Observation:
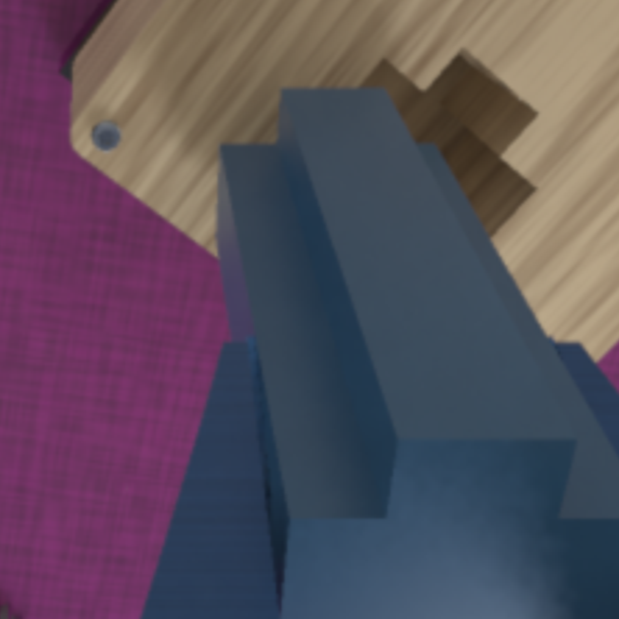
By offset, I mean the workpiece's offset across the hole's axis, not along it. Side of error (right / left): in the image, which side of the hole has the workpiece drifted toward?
Left
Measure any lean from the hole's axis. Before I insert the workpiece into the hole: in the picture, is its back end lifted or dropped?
Dropped
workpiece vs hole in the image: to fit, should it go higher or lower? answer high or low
high
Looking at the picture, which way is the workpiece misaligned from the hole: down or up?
Down
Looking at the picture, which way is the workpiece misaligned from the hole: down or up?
Down
